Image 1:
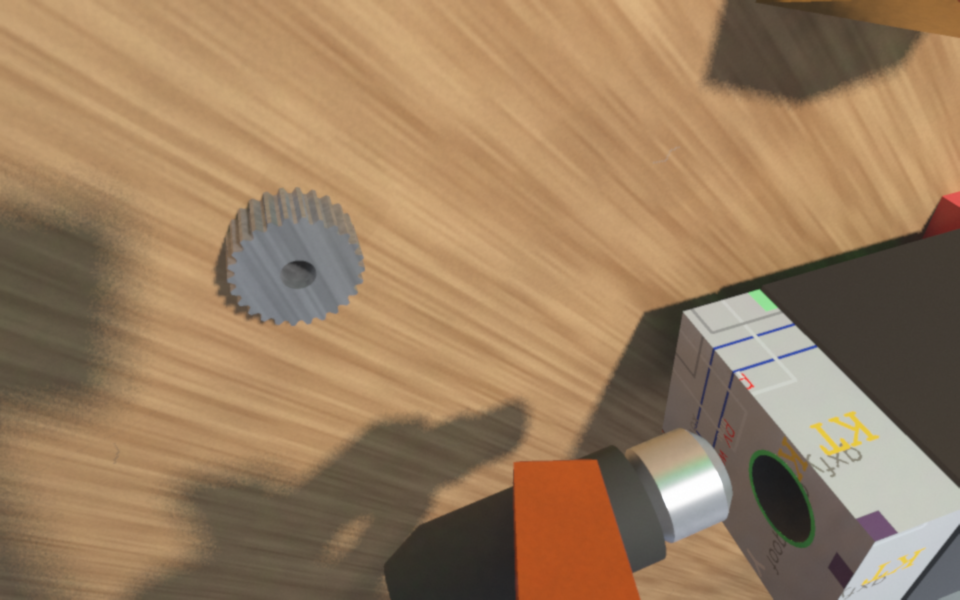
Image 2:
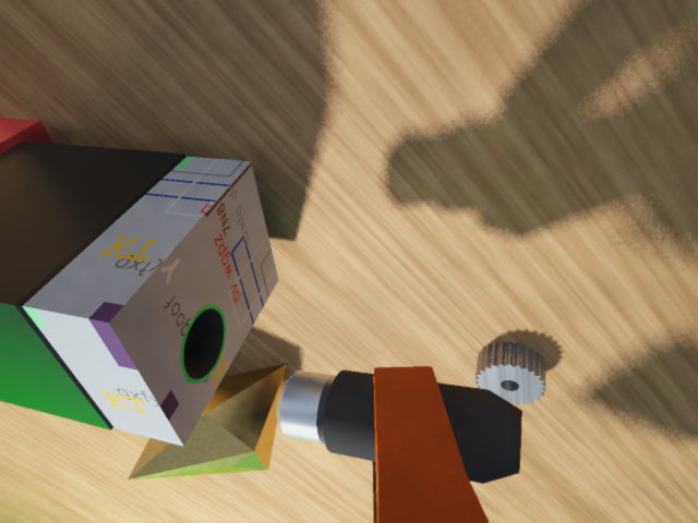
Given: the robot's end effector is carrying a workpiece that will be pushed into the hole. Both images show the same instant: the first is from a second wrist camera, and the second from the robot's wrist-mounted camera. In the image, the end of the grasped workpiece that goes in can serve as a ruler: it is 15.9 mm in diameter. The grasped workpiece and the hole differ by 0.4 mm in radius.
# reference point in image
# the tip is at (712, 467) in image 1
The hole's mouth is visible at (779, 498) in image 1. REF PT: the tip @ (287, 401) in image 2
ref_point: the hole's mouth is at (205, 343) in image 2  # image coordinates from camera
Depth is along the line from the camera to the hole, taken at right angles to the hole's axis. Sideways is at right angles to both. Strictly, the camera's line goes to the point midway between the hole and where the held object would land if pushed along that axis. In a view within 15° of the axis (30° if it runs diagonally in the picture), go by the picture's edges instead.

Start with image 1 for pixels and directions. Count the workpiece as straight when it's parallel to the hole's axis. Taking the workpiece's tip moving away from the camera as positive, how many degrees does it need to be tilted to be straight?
6°
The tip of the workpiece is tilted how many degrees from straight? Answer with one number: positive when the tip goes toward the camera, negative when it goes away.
+6°
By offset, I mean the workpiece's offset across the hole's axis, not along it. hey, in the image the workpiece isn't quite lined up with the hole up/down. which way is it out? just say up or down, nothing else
up
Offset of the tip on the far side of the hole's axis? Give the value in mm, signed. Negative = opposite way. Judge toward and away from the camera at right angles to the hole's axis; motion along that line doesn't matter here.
-16.4
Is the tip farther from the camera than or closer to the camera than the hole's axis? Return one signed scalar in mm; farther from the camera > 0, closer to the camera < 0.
-16.4
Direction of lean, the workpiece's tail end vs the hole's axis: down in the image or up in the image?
Down
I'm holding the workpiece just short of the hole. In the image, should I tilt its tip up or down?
Down
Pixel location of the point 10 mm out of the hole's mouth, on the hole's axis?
(733, 514)
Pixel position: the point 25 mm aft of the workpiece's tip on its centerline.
(573, 527)
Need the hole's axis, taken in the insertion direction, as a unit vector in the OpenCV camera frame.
[0.95, -0.26, 0.18]
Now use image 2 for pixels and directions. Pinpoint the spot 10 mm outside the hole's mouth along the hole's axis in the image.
(243, 351)
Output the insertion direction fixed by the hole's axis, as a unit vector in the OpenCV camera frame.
[-0.96, -0.12, 0.26]
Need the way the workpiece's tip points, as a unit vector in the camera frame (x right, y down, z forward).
[-0.94, -0.04, 0.34]
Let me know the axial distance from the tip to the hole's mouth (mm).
17.4
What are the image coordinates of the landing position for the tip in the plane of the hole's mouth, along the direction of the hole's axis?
(225, 387)
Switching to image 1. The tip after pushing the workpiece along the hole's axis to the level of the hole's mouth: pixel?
(803, 437)
